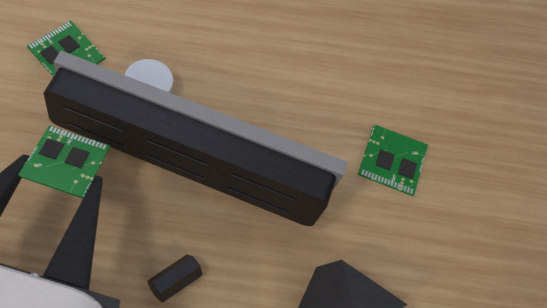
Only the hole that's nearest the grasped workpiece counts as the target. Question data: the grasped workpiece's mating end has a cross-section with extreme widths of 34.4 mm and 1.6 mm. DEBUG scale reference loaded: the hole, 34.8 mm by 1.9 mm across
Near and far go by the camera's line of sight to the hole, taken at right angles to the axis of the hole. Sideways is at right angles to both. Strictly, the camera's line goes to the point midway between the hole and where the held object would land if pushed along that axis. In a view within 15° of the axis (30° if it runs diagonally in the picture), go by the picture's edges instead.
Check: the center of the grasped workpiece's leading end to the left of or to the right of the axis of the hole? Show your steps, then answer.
Leading end at (79, 136), hole at (93, 118)
Gap along the axis ≈ 13.0 mm
Pushed straight in, it lands at (90, 117)
Its miss has a component of 3.0 px left
Scale that way ≈ 1.88 px/mm
Offset = 3.0 / 1.88 = 1.6 mm
Answer: left
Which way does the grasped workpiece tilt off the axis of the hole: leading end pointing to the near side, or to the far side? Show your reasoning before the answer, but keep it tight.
If it were straight, the grasped workpiece would be seen about 65° from end-on
It's seen about 49° from end-on
Its rear end leans 65 - 49 = 16° to the near side, so its leading end points to the far side
Answer: far side
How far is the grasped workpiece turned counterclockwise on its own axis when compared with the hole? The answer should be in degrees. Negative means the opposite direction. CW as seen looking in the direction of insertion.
-1
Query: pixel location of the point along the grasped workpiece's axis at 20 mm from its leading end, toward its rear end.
(65, 161)
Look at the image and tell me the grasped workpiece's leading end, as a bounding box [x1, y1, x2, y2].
[49, 125, 110, 147]
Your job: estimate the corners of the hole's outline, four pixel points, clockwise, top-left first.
(63, 105), (122, 129), (122, 131), (64, 107)
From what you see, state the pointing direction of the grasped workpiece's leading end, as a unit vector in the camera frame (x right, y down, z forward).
[0.29, -0.71, 0.65]
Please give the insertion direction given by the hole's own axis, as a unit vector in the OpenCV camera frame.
[0.39, -0.82, 0.41]
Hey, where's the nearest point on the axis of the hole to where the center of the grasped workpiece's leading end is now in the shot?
(82, 137)
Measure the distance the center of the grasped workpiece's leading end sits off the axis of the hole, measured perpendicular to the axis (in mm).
1.6 mm
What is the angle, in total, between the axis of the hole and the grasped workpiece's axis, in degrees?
16°
